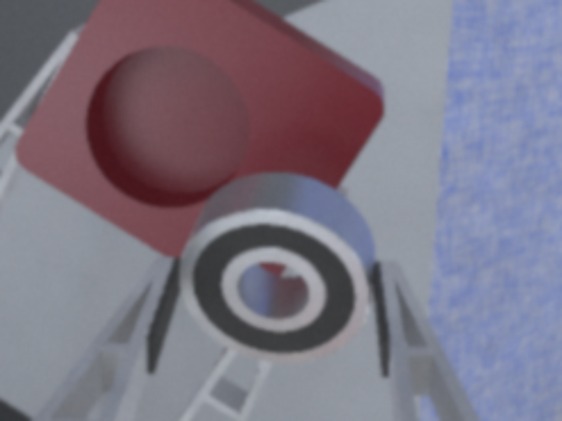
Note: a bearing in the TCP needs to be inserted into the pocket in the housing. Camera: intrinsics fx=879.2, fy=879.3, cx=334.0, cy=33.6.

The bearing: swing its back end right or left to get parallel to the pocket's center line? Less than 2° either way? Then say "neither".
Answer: right
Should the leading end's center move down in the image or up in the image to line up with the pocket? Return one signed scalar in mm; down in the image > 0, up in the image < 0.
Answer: -18.3
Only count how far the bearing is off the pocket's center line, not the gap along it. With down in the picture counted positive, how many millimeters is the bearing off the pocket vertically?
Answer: 18.3 mm
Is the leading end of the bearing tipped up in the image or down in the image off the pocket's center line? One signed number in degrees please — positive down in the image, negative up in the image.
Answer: -18
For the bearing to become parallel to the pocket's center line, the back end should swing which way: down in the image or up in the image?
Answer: up
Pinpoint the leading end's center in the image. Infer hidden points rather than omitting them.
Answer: (284, 249)
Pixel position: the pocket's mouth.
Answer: (167, 128)
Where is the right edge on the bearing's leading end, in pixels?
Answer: (375, 255)
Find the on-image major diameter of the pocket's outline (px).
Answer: 166 px
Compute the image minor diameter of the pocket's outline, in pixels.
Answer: 159 px
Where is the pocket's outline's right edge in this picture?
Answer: (249, 129)
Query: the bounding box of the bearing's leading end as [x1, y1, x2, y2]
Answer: [194, 172, 375, 319]
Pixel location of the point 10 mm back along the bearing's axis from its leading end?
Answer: (274, 285)
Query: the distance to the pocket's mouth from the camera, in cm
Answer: 19.0 cm
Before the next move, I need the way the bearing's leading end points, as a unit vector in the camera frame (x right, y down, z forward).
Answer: [0.12, -0.42, 0.90]
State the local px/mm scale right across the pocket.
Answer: 4.7
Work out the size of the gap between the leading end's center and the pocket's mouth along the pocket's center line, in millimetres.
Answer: 20.6 mm
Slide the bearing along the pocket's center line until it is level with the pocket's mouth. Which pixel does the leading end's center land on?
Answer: (294, 214)
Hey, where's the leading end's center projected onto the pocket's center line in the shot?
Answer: (140, 152)
